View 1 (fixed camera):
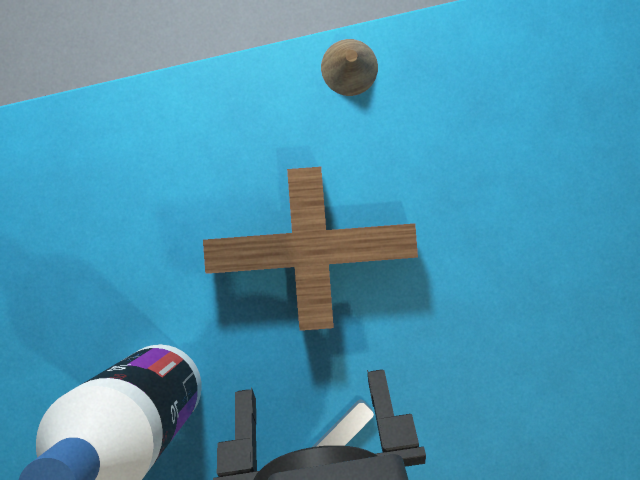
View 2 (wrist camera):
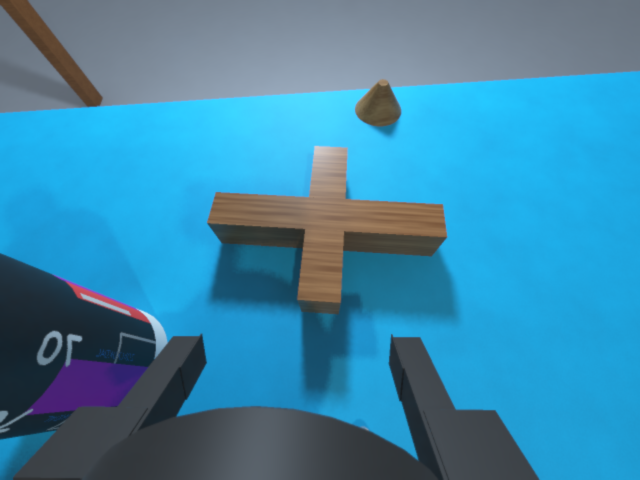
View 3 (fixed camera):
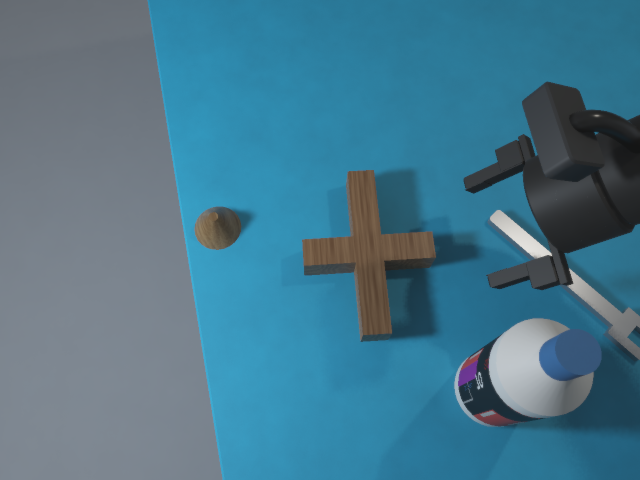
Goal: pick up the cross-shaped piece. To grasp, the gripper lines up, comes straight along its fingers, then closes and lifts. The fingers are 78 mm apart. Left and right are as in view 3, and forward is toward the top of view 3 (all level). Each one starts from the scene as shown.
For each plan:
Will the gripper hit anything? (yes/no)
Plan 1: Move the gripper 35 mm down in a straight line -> no
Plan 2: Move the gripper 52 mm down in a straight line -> no
